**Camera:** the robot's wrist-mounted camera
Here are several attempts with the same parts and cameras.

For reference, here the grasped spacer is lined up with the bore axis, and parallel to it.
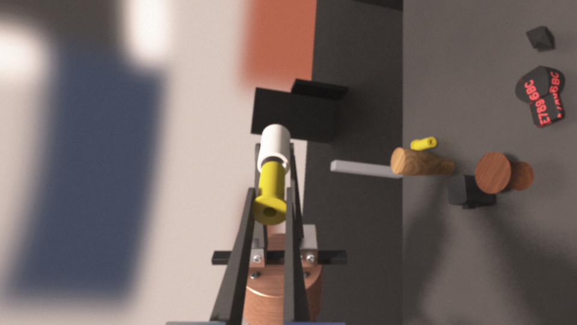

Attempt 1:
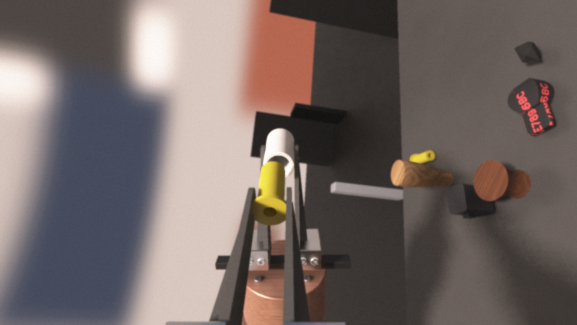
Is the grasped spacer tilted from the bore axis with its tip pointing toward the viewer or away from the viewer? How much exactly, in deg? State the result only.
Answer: toward, 4.6 degrees

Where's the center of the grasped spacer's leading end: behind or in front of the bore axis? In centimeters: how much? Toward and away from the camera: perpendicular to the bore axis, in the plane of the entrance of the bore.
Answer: in front, 0.26 cm
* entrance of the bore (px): (278, 166)
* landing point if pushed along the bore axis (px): (274, 161)

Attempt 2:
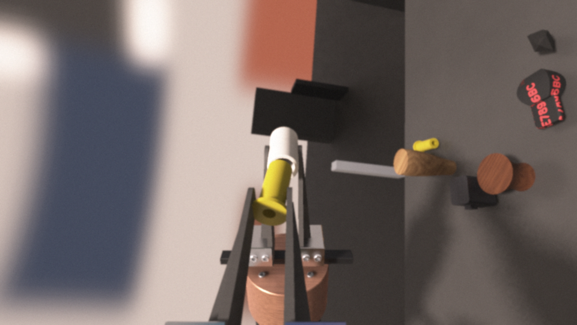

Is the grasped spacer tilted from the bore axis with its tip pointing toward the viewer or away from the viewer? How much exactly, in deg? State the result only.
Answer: toward, 5.8 degrees

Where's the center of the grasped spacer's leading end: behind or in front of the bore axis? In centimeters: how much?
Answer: in front, 0.52 cm

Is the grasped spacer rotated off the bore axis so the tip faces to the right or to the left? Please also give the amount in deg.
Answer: right, 7.5 degrees
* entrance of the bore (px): (283, 168)
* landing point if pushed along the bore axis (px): (280, 160)

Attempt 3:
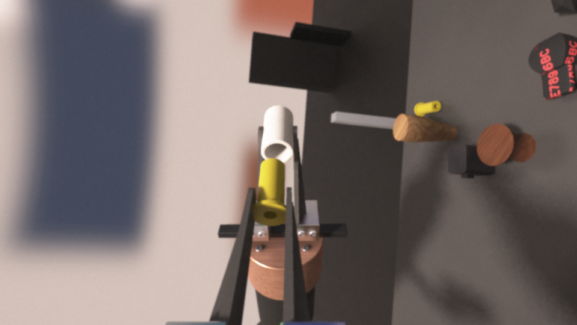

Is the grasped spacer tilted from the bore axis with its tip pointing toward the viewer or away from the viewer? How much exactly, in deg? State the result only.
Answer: 0.0 degrees

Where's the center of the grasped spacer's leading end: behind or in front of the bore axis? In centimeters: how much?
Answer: behind, 0.18 cm

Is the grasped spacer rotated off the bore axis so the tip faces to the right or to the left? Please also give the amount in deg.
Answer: 0.0 degrees
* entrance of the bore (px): (277, 153)
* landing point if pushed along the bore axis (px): (273, 155)

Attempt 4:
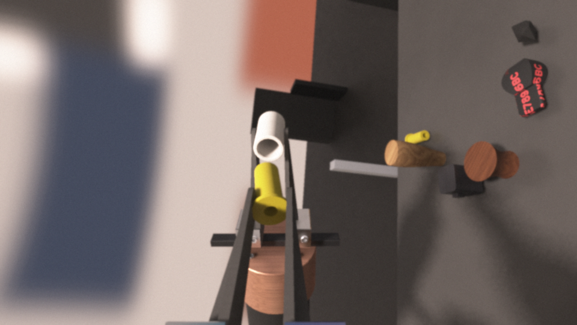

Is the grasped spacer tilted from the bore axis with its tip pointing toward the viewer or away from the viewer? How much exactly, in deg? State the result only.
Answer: away, 2.2 degrees

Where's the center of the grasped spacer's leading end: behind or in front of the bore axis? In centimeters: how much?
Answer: behind, 0.26 cm

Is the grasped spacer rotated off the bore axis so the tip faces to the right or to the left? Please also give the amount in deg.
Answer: left, 7.5 degrees
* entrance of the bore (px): (268, 149)
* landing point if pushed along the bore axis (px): (268, 152)

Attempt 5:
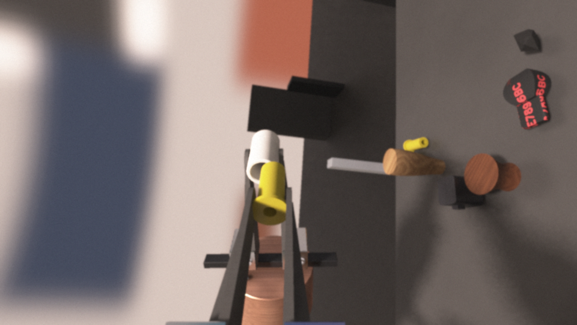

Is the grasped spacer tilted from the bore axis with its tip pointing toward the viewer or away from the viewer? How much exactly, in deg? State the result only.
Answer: away, 0.5 degrees

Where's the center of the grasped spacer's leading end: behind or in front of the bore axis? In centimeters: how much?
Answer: in front, 0.50 cm

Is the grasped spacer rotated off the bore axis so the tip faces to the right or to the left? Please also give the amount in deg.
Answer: right, 0.7 degrees
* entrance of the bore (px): (262, 172)
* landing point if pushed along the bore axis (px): (273, 166)

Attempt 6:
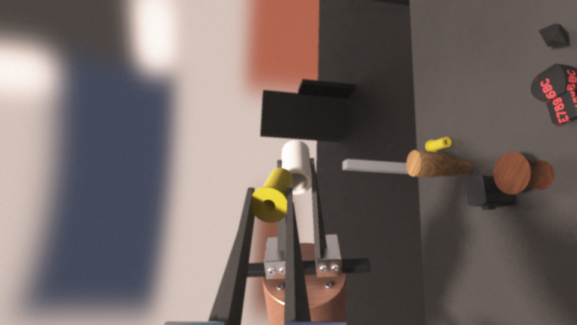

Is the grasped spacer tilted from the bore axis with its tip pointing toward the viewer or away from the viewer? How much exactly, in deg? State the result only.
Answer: away, 14.8 degrees

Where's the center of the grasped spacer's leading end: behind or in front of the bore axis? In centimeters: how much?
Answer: in front, 0.65 cm

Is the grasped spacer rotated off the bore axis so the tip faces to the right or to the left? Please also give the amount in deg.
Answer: right, 9.1 degrees
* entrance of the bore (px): (296, 183)
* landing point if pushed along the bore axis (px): (281, 173)
